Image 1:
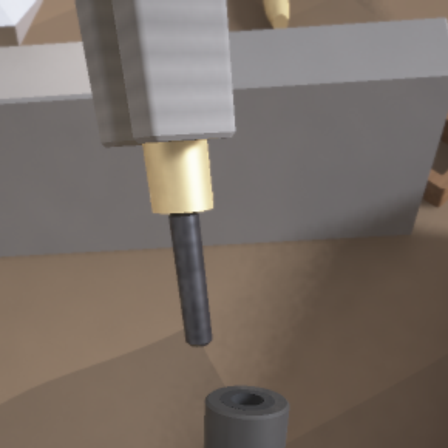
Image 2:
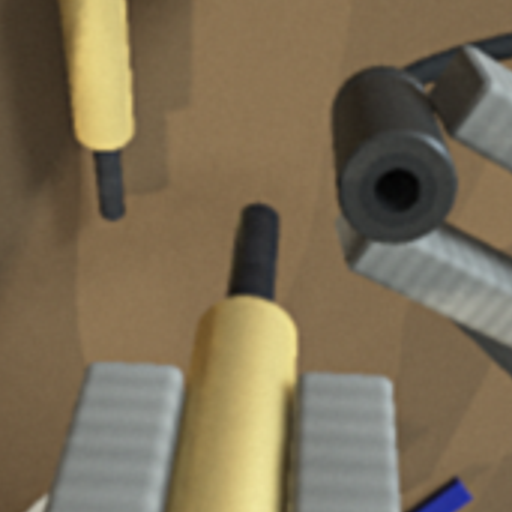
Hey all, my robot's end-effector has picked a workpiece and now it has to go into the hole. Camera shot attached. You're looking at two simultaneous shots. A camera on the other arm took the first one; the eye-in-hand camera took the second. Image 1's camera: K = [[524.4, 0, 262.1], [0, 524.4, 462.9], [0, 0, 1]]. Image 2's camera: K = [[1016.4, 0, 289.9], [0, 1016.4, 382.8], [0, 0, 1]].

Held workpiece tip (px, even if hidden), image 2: (259,218)
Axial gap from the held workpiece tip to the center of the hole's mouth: 0.4 cm
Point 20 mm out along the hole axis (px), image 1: (258,239)
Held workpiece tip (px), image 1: (199,344)

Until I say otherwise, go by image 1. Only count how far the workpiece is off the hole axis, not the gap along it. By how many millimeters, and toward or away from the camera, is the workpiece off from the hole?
11 mm away from the camera.

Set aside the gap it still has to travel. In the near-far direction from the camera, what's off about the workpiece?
It's too far from the camera.
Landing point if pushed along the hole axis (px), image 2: (260,201)
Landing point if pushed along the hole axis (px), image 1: (199,370)
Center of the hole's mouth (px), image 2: (397,190)
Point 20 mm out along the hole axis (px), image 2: (418,285)
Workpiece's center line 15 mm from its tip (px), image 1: (186,234)
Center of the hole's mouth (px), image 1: (247,399)
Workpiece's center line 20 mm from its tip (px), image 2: (244,354)

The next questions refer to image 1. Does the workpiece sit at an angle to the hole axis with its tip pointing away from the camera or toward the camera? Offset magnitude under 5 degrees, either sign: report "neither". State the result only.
neither

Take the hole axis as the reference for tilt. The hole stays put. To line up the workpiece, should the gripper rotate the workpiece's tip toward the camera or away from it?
Rotate the tip 2° toward the camera.

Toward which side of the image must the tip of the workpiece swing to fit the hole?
Left

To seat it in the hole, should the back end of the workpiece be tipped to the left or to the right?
right
